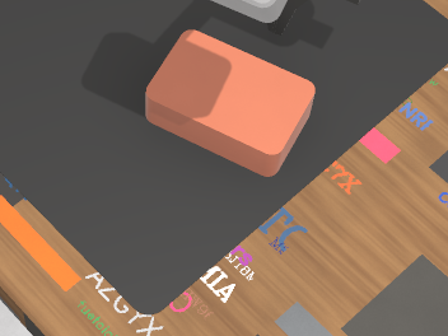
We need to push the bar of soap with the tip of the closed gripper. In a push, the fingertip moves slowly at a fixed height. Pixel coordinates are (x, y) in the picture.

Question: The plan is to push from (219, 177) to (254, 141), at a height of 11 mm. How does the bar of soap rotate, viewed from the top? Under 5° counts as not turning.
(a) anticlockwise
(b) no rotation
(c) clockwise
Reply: a
